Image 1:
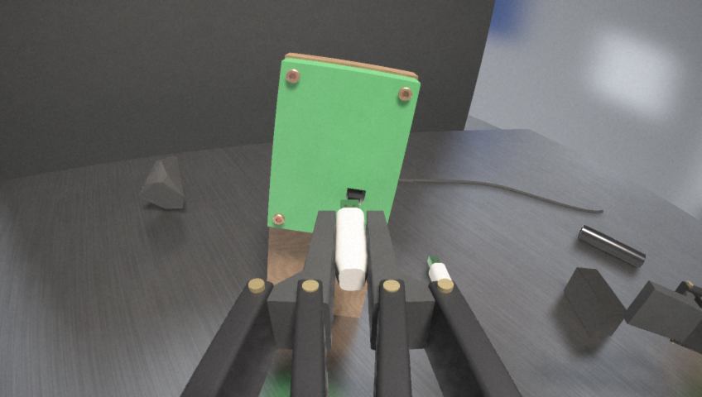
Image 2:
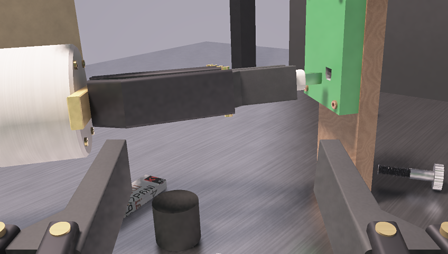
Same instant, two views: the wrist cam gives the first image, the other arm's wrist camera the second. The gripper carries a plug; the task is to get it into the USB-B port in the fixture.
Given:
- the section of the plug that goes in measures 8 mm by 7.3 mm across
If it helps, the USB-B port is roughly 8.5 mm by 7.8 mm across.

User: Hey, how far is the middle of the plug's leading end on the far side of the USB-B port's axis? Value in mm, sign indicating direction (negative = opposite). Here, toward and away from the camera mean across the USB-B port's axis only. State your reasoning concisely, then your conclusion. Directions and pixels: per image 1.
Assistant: Image 1: tip at (349, 206), USB-B port at (355, 196)
Image 2: tip at (319, 77), USB-B port at (328, 73)
Let g be the gap along the axis, d the offset away from image 1's camera, and s the offset to the right in image 1
s ≈ -2.6 mm
In image 1 it looks 4.4 mm out along the axis: 0.46 g + 0.89 d + 0.02 s = 4.4
In image 2 it looks 5.8 mm out along the axis: 0.9 g + 0.03 d - 0.43 s = 5.8
Solving: g = 5.1 mm, d = 2.4 mm
Answer: 2.4
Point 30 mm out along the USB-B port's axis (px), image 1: (356, 232)
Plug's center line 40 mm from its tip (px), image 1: (351, 261)
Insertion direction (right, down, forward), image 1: [0.00, -0.47, 0.89]
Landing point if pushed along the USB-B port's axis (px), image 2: (326, 77)
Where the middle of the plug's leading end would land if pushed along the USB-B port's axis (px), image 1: (349, 201)

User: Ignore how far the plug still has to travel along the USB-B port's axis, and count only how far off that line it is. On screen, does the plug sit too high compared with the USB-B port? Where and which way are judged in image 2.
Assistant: No
